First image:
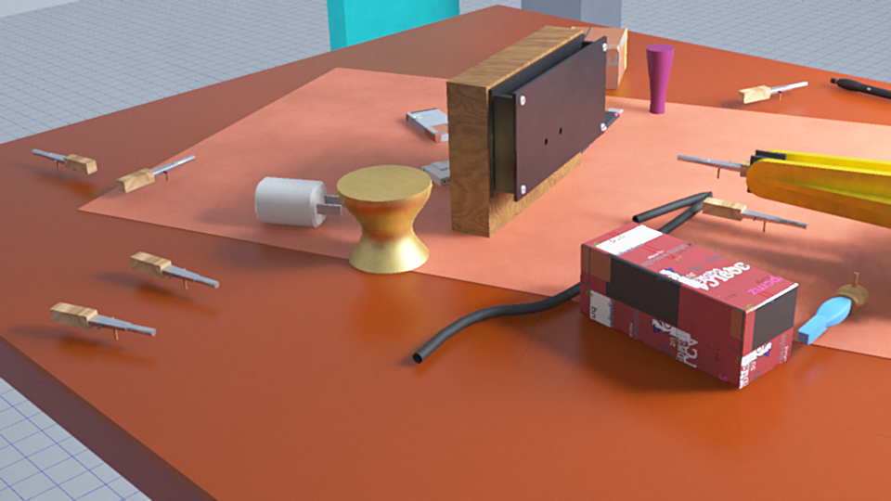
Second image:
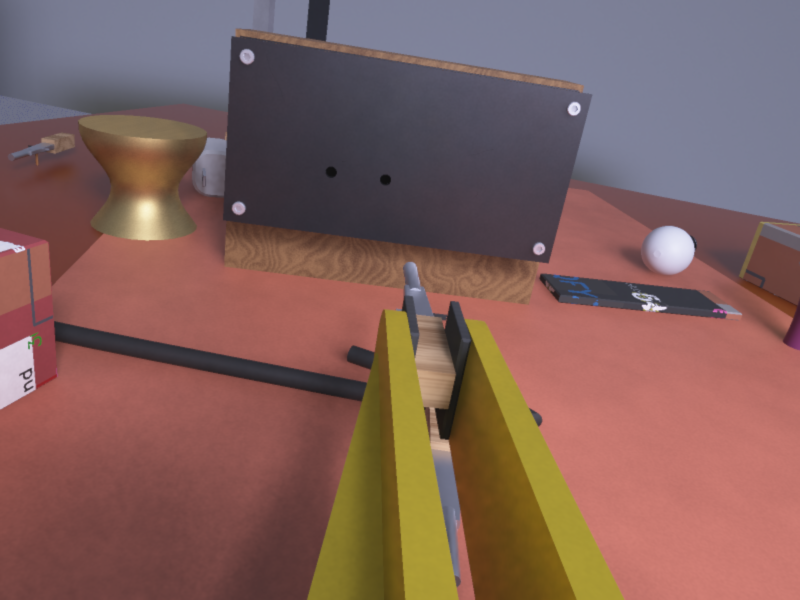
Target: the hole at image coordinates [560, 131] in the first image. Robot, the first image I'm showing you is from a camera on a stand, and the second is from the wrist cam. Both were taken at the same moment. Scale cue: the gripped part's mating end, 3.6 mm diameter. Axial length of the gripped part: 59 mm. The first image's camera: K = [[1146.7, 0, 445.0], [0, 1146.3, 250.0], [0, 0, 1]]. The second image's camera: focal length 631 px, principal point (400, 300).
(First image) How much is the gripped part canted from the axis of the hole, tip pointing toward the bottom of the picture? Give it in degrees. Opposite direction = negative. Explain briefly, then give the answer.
Tip at (678, 157)
30 mm back along its center line: (730, 166)
If it were straight, that would be at (730, 165)
The difference has a component of 0.7 px toward the bottom of the picture
At about 1.83 px/mm, that's 0.7 / 1.83 = 0.4 mm
Its tail end leans asin(0.4 / 30) = 1° that way, so its tip points toward the top of the picture
Answer: -1

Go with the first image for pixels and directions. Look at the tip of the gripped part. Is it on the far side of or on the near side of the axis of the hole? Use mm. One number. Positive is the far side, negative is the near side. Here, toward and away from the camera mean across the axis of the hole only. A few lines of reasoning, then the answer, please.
The first image: tip at (678, 157), hole at (560, 131)
The second image: tip at (409, 268), hole at (385, 179)
Let g be the gap along the axis, d the offset away from the first image's camera, and s the offset downward in the first image
s ≈ 4.5 mm
In the first image it looks 67.0 mm out along the axis: 0.92 g + 0.39 d = 67.0
In the second image it looks 3.9 mm across the axis (right is positive): 0.81 d - 0.59 s = 3.9
Solving: g = 69.4 mm, d = 8.1 mm
Answer: 8.1
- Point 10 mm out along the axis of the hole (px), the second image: (386, 186)
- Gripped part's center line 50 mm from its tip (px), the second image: (426, 363)
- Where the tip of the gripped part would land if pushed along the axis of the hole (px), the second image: (398, 201)
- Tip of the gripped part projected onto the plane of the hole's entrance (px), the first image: (564, 139)

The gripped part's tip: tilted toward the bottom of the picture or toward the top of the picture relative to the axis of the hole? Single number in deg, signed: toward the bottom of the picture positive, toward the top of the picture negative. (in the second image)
-1
